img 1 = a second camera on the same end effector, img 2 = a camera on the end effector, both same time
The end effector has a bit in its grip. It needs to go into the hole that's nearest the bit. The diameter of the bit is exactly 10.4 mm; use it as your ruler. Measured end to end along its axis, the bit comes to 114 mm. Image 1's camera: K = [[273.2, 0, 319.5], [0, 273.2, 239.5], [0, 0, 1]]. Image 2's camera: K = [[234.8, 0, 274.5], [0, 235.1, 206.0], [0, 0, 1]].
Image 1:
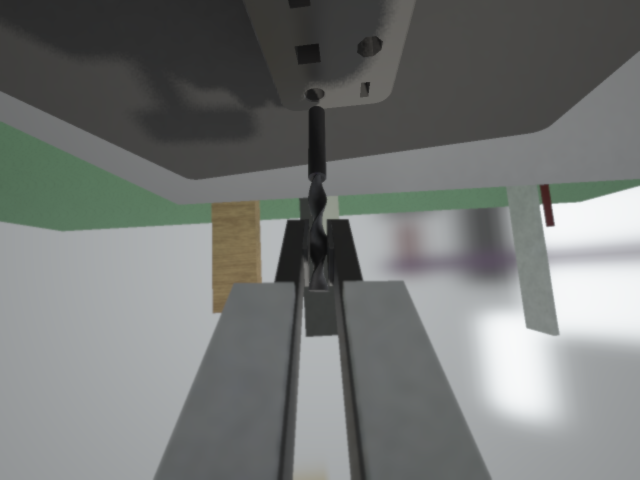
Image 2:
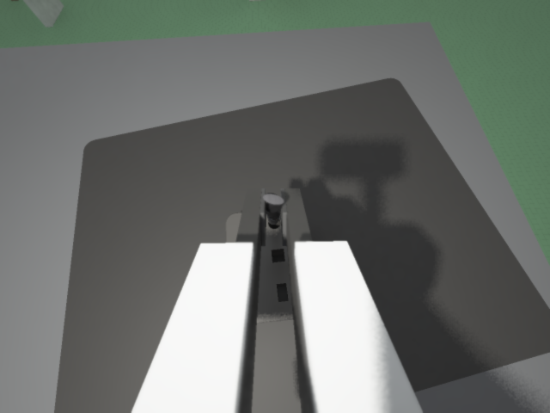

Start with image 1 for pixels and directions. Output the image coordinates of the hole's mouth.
x=314, y=95
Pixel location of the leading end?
x=316, y=111
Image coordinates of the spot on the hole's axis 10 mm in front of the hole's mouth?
x=315, y=109
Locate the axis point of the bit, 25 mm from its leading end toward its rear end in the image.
x=316, y=142
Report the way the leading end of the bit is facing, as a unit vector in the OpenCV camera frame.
[-0.01, -0.92, 0.38]
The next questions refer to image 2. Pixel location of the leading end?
x=273, y=219
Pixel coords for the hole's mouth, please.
x=274, y=222
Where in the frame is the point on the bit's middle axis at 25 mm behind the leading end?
x=273, y=216
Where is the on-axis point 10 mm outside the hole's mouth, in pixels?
x=273, y=219
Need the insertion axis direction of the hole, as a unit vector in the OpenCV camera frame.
[0.04, 0.40, 0.92]
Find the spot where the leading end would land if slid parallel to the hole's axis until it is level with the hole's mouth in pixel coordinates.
x=273, y=223
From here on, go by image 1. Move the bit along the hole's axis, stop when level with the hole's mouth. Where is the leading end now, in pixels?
x=315, y=94
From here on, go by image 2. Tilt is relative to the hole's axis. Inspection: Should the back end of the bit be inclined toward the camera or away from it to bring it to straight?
The back end should be inclined 15.8° away from the camera.
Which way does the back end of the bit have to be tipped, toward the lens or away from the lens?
Away from the lens
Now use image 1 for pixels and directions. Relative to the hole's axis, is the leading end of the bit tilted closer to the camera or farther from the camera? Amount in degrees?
15.7° farther
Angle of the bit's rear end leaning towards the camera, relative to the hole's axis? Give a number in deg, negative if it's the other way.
15.7
